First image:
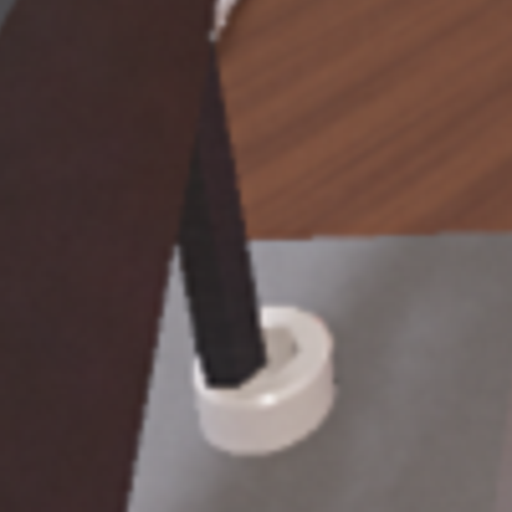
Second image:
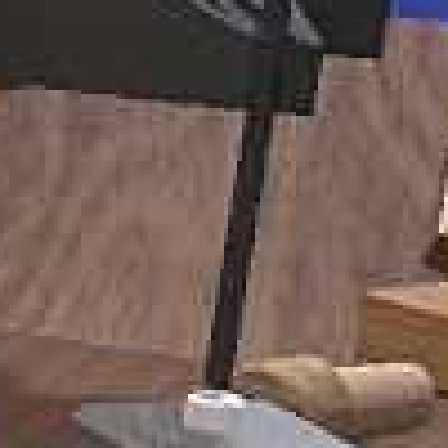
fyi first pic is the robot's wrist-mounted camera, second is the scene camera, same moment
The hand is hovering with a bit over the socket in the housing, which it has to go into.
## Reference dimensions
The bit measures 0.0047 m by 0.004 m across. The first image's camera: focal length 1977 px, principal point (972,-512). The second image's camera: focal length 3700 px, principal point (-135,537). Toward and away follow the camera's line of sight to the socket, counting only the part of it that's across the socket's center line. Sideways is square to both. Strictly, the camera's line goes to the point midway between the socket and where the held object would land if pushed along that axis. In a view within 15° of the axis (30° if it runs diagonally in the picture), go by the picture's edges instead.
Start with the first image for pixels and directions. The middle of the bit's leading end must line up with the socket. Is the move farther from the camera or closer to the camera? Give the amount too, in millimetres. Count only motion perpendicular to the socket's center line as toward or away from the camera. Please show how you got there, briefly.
The first image: tip at (234,367), socket at (261,351)
The second image: tip at (216,386), socket at (216,397)
Let g be the gap along the axis, d the offset away from the first image's camera, and s the offset to the right in the first image
s ≈ -1.8 mm
In the first image it looks -0.5 mm out along the axis: 0.72 g + 0.69 d + 0.01 s = -0.5
In the second image it looks 1.7 mm out along the axis: 0.97 g - 0.15 d - 0.17 s = 1.7
Solving: g = 1.1 mm, d = -1.9 mm
Answer: farther, 1.9 mm

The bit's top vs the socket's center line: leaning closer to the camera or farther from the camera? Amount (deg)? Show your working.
If it were straight, the bit would be seen about 46° from end-on
It's seen about 48° from end-on
Its top leans 48 - 46 = 2° farther from the camera, so its tip points closer to the camera
Answer: farther, 2 degrees

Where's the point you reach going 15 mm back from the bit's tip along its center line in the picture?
(201,184)

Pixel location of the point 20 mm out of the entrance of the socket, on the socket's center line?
(232,111)

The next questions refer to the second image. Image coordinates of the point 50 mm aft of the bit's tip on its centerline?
(269,57)

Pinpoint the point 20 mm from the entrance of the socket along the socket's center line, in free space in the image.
(231,266)

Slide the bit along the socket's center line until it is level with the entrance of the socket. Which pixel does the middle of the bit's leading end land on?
(215,393)

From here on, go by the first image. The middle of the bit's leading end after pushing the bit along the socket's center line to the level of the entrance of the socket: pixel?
(235,380)

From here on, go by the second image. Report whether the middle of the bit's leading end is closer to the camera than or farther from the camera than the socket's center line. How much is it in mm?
farther, 2.6 mm

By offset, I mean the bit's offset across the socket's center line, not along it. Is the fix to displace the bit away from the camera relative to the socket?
No
